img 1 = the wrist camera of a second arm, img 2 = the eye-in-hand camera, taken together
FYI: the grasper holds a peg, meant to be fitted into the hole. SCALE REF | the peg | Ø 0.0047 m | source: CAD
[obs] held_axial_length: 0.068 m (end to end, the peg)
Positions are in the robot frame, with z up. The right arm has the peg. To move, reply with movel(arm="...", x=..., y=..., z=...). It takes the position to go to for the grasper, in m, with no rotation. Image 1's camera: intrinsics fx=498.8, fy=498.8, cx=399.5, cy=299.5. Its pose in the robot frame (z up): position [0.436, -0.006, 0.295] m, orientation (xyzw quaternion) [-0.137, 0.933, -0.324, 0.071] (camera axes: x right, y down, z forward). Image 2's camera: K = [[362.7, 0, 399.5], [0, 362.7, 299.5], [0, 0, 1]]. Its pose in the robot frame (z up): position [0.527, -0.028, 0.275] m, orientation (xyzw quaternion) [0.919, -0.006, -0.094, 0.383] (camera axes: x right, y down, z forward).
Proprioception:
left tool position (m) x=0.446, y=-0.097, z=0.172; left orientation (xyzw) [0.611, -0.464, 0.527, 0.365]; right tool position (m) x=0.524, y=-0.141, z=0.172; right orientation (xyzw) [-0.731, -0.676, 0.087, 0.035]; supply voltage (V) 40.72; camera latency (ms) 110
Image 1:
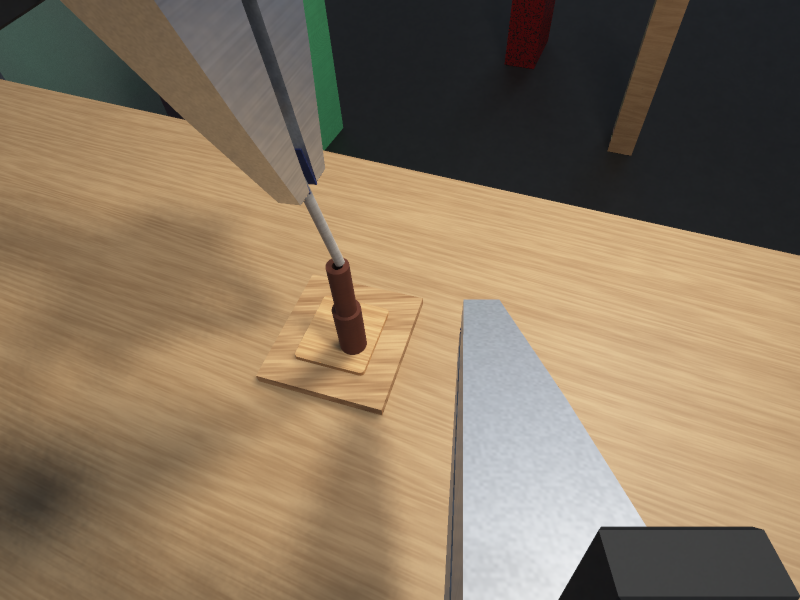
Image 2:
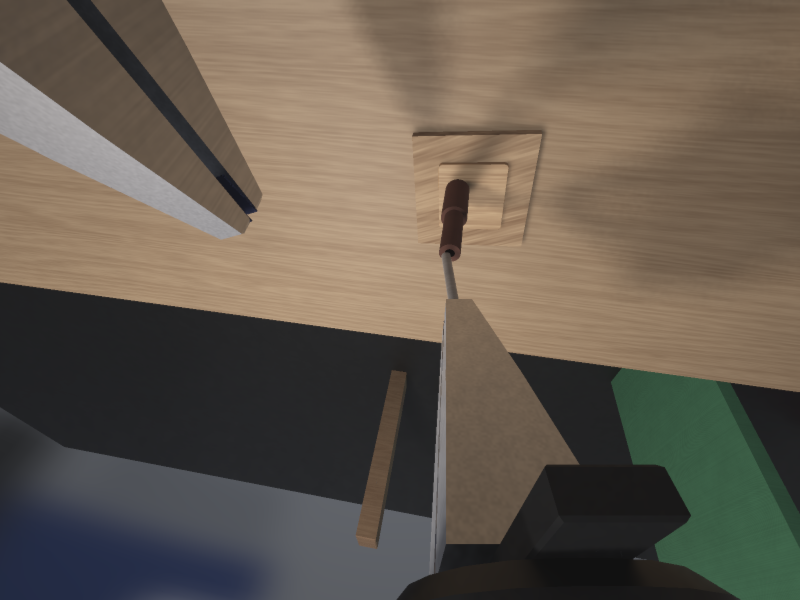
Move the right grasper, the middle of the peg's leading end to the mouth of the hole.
movel(arm="right", x=0.526, y=-0.141, z=0.169)
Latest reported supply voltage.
40.72 V
